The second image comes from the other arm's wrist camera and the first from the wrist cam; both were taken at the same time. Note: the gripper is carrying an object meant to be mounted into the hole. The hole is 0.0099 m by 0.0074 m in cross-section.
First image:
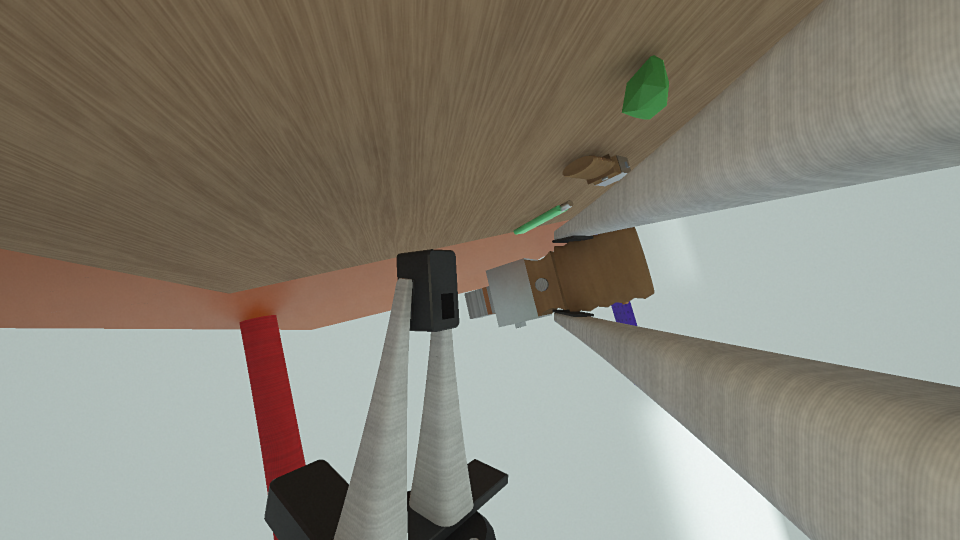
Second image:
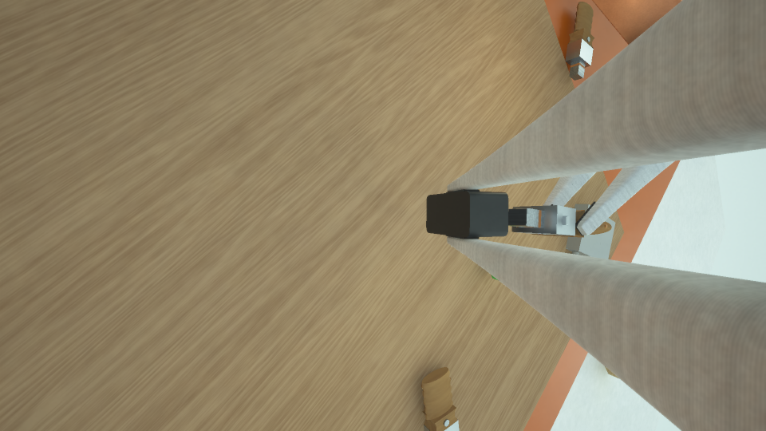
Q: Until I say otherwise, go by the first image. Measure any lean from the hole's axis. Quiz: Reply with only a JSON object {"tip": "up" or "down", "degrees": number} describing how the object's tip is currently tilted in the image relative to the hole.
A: {"tip": "down", "degrees": 12.6}

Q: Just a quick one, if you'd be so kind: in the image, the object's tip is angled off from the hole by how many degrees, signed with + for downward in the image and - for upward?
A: +12.6°

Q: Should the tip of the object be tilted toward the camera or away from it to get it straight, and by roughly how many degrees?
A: Away from the camera, 4.0°

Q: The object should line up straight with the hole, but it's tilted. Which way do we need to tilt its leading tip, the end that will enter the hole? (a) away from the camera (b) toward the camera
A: a

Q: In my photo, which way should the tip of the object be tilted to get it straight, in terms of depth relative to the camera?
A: Away from the camera
